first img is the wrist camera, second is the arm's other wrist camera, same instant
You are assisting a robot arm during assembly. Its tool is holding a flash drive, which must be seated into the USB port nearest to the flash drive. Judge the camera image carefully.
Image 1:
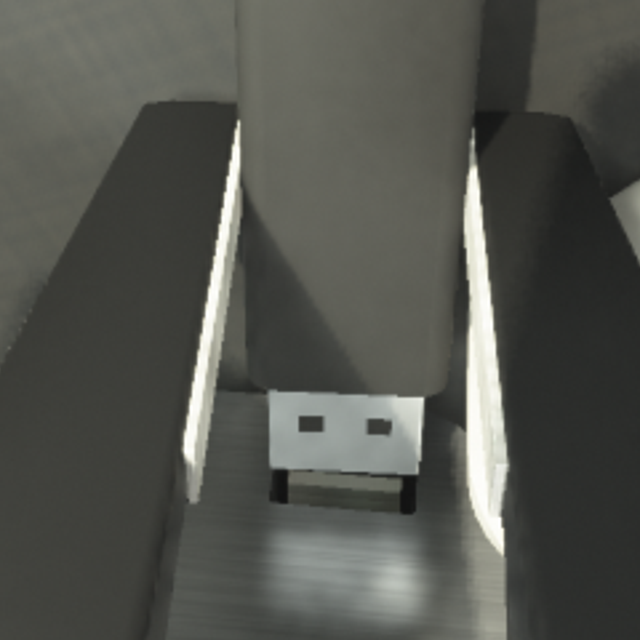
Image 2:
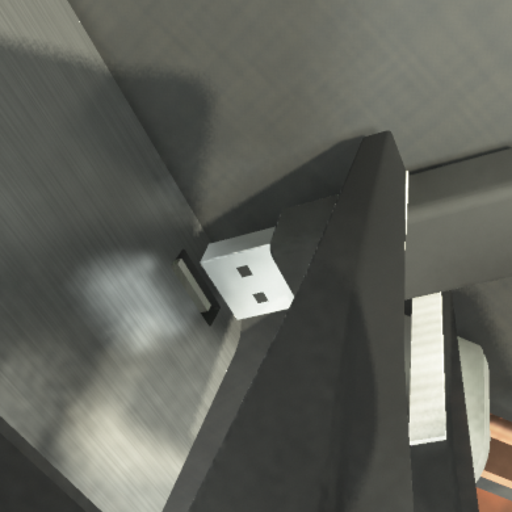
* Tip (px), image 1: (344, 451)
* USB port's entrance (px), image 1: (343, 484)
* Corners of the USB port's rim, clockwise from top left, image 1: (275, 455), (417, 466), (415, 515), (268, 502)
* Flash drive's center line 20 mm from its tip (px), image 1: (350, 268)
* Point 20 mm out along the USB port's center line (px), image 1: (344, 322)
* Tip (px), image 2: (222, 282)
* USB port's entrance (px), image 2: (197, 288)
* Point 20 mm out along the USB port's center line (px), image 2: (314, 262)
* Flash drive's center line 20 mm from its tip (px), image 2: (345, 252)
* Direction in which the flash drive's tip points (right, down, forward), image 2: [-0.94, 0.24, 0.23]
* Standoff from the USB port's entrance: 4.5 mm
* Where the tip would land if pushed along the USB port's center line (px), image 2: (197, 288)
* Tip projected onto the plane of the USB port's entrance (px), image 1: (344, 484)
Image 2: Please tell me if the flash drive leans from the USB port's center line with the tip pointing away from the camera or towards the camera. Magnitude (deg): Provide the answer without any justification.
3 degrees towards
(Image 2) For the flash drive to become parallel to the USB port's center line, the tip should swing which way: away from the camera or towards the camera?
Away
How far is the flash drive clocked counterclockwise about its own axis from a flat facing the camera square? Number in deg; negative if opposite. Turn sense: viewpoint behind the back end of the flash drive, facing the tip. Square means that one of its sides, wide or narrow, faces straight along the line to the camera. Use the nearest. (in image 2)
+35
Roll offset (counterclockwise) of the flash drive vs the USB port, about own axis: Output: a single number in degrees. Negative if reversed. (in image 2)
+3
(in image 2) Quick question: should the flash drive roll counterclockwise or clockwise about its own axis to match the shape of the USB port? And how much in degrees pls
3 degrees clockwise
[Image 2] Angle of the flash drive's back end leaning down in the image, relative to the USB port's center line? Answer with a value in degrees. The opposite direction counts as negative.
-1
